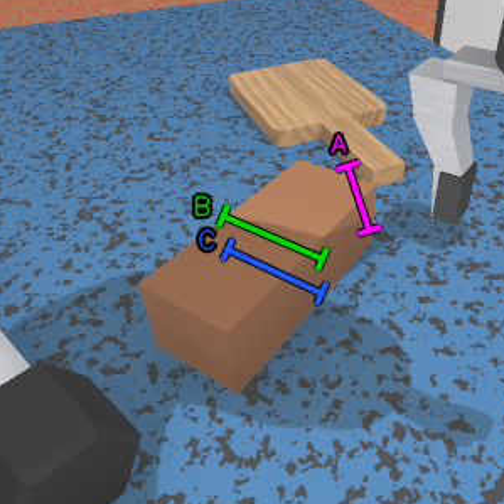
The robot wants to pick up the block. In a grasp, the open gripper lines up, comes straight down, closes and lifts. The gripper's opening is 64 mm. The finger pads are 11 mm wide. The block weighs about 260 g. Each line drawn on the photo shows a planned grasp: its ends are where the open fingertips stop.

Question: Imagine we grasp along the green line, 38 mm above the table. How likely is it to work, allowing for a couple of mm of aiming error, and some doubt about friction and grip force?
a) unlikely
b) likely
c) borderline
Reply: b
